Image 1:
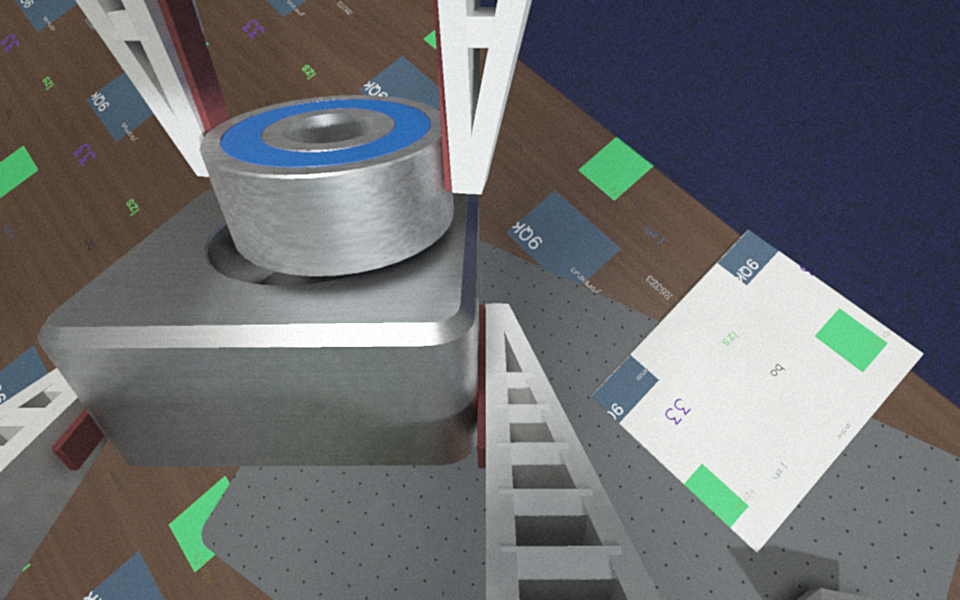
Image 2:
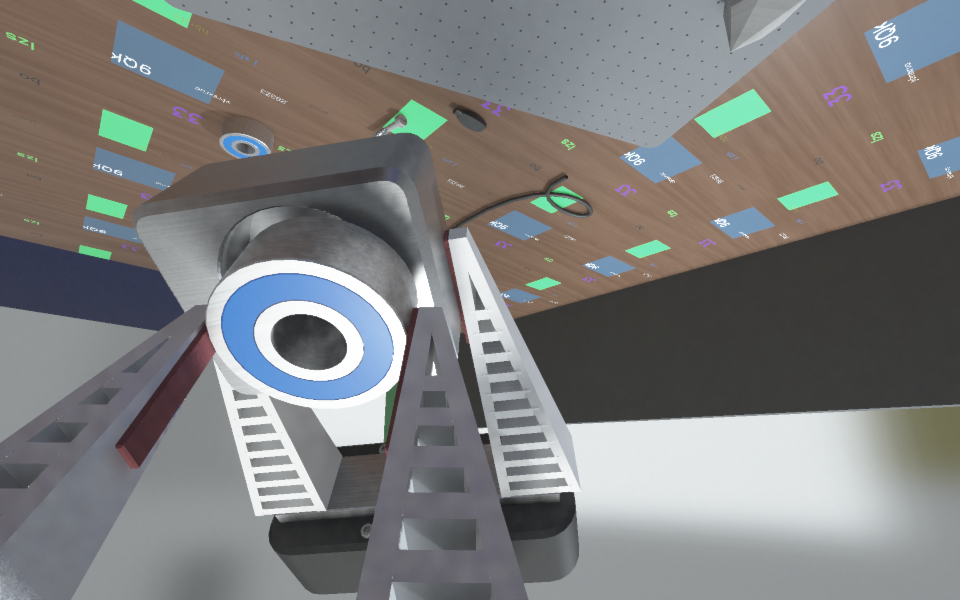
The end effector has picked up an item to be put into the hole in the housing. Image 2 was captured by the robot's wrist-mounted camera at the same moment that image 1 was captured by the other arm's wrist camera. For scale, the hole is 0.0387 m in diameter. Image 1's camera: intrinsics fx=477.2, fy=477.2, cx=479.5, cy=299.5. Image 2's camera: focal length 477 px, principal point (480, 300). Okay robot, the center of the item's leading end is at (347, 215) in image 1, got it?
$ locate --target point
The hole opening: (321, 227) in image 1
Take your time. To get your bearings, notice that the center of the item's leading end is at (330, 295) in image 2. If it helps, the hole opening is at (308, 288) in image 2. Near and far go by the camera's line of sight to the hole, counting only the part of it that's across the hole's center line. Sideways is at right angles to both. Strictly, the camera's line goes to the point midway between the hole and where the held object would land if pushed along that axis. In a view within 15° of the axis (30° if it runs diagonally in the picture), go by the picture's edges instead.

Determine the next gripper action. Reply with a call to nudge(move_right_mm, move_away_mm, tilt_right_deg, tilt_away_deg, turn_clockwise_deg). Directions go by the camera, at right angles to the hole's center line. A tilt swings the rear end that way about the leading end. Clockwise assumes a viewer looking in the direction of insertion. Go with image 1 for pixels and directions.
nudge(-5.0, 2.7, 1, 3, 0)
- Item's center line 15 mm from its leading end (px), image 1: (330, 131)
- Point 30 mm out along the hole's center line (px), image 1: (279, 44)
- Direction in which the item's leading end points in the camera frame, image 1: [0.01, 0.79, 0.61]
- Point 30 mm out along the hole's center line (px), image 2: (252, 382)
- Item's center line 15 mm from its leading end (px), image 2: (310, 341)
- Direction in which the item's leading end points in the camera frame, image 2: [0.01, -0.60, 0.80]
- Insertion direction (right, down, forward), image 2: [0.02, -0.55, 0.83]
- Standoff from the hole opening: 2.8 mm
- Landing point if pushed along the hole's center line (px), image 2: (333, 288)
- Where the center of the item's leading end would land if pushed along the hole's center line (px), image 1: (350, 229)
